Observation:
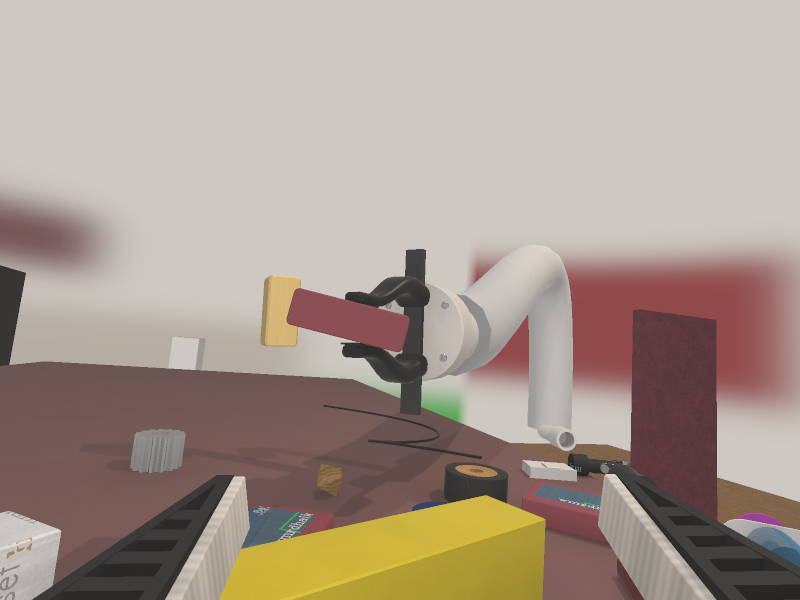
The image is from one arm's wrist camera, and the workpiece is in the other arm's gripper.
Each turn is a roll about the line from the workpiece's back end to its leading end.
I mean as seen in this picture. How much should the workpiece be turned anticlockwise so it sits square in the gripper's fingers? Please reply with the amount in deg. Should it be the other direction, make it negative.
12

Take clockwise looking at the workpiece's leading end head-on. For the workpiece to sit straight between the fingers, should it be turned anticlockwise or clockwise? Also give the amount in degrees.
anticlockwise, 12 deg
